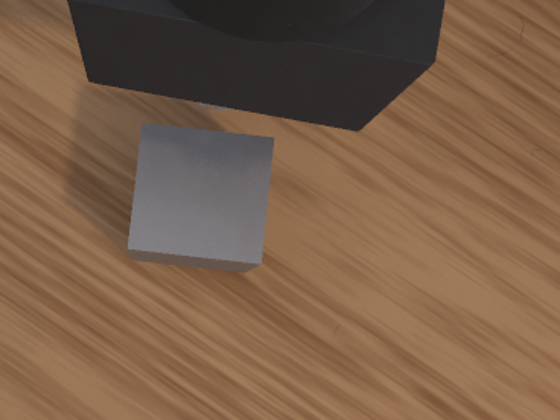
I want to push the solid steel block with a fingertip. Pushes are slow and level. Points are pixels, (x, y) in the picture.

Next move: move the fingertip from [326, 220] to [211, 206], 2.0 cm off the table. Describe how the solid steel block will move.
It slides along with almost no turn.
